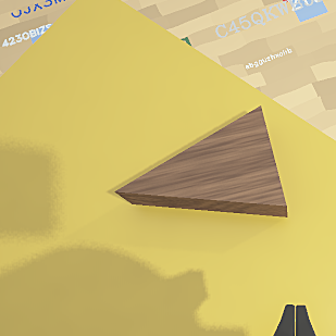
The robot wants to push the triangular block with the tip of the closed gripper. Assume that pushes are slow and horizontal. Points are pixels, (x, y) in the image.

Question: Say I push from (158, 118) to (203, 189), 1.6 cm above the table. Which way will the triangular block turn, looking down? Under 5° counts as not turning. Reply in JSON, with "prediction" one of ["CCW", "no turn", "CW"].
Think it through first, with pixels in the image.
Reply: In the image, it goes mostly down.
The center of mass is at (225, 174).
The push's line passes left of the center of mass.
Pushing down, left of the center of mass, turns it counterclockwise.
Answer: {"prediction": "CCW"}
